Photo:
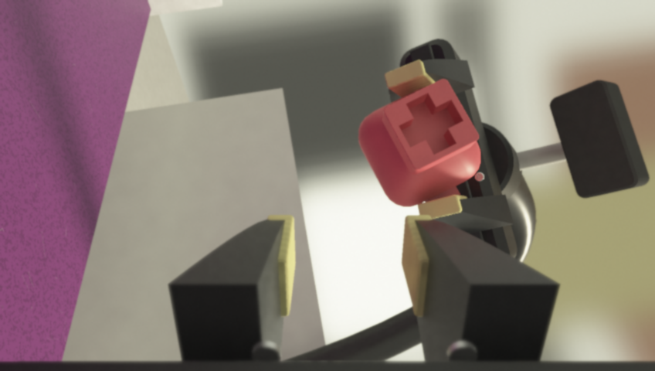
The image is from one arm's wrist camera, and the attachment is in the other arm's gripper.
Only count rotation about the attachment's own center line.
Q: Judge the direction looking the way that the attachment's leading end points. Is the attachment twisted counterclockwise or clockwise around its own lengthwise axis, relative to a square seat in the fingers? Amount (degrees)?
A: Clockwise, 14.1 degrees
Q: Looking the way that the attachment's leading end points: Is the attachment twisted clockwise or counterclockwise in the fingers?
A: Clockwise
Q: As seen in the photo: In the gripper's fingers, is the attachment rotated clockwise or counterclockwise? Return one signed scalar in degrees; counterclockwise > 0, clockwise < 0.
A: 14.1
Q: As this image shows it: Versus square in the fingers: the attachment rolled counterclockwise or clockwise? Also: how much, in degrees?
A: Counterclockwise, 14.1 degrees
